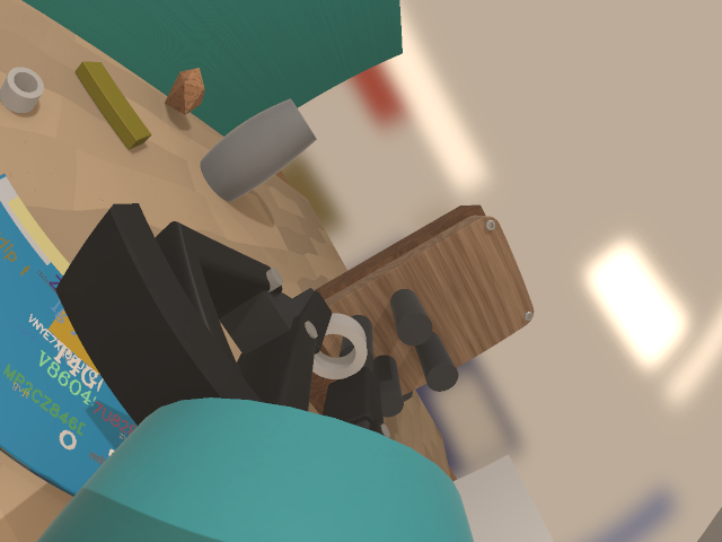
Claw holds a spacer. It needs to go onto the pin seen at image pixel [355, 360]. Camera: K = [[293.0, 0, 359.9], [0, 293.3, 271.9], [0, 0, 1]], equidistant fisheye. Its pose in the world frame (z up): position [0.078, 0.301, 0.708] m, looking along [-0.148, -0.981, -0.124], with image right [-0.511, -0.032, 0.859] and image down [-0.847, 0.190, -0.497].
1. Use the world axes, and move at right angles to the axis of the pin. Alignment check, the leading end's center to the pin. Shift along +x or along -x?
-x

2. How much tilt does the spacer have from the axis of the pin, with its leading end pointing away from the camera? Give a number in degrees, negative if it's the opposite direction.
-2.8

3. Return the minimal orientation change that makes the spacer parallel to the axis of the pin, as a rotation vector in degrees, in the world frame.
[-1, 0, -4]

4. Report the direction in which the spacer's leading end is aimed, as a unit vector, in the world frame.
[0.09, -1.00, -0.01]

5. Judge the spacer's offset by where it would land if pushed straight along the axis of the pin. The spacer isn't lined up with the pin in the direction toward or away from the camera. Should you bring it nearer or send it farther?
Farther

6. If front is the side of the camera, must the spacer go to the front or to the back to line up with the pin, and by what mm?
To the back, 11 mm.

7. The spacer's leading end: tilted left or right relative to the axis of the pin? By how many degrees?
left, 3.0°
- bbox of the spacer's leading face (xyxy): [305, 313, 365, 365]
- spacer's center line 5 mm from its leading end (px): x=334, y=347
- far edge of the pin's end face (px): x=353, y=375
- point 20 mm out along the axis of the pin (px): x=353, y=387
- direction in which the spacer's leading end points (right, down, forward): [-0.02, -0.26, 0.97]
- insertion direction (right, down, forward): [0.02, -0.20, 0.98]
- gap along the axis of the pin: 6 mm
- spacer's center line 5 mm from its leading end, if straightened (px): x=334, y=346
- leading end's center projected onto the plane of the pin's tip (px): x=337, y=334
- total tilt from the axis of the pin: 4.1°
